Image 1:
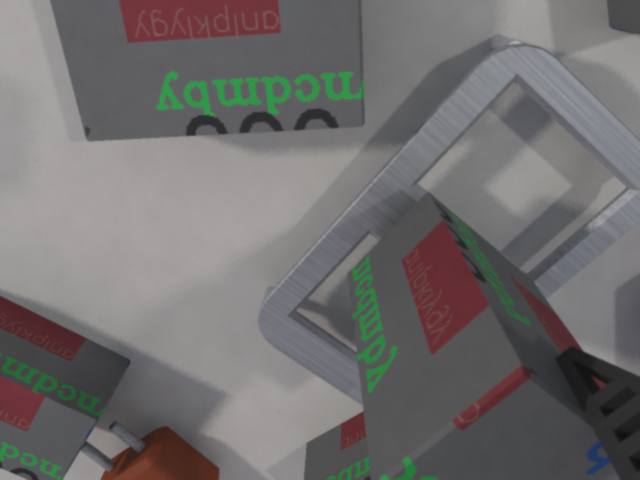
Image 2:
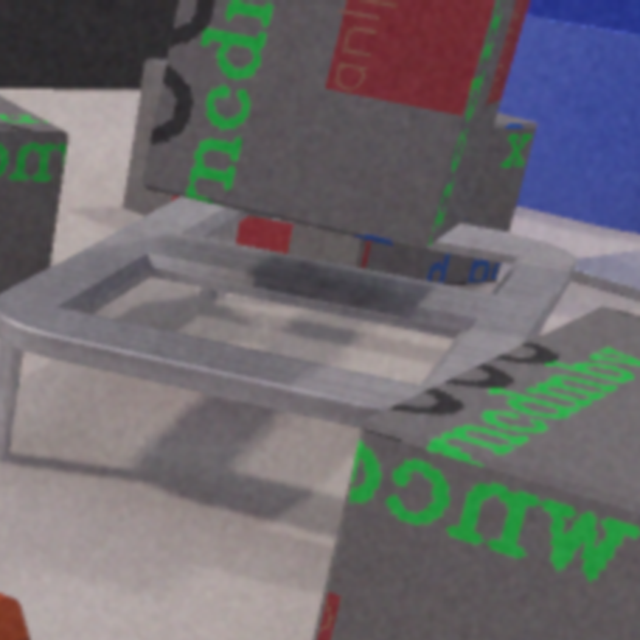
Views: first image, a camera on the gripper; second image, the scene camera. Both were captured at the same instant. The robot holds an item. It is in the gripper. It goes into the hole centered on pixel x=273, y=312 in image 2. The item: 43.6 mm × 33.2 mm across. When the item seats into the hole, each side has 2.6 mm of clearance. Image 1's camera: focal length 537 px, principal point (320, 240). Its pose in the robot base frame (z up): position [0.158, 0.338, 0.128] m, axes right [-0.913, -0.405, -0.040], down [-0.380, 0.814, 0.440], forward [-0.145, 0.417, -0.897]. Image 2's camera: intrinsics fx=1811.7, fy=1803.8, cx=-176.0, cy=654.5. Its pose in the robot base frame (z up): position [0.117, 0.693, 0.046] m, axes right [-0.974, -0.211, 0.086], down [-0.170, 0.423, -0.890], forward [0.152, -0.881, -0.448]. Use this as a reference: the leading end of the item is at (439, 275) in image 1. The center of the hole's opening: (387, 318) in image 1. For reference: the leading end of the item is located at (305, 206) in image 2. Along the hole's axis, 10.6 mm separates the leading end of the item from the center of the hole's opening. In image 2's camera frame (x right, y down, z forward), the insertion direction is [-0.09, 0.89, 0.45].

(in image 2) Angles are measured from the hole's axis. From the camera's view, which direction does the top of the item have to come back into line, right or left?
Left
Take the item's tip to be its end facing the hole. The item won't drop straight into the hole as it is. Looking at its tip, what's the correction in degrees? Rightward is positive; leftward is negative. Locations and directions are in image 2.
+3°
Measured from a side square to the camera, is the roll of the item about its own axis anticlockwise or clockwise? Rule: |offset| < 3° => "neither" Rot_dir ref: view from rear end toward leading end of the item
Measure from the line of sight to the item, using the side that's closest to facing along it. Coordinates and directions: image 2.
Clockwise
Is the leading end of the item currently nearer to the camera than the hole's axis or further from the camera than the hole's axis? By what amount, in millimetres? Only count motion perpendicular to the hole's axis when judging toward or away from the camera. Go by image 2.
Further, 26.4 mm
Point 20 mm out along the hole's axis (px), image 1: (392, 356)
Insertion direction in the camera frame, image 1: [0.04, -0.44, 0.90]
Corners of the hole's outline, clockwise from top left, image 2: (72, 306), (154, 256), (465, 318), (416, 380)
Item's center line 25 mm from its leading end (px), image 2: (347, 41)
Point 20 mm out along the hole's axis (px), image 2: (301, 175)
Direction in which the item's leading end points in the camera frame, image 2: [-0.13, 0.89, 0.43]
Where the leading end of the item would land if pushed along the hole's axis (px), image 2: (292, 273)
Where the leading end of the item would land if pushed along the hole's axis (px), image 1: (434, 258)
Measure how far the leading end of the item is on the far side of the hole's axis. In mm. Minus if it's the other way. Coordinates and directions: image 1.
-18.7
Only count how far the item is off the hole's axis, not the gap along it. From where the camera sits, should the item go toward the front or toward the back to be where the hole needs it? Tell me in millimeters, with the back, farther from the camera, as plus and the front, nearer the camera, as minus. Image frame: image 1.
+18.7 mm
